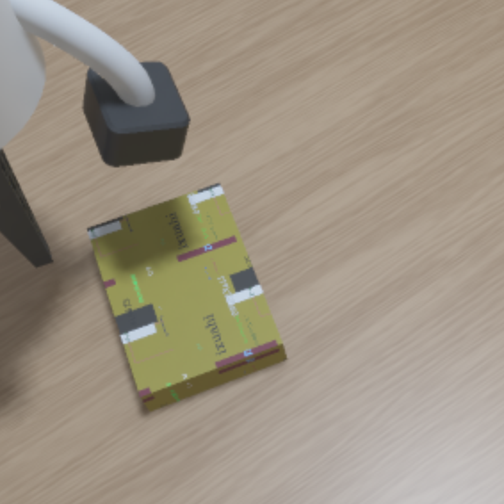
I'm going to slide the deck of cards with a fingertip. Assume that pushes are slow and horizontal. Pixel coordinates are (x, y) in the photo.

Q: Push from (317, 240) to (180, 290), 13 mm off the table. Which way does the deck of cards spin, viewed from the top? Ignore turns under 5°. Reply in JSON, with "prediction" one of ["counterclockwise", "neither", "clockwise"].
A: {"prediction": "neither"}
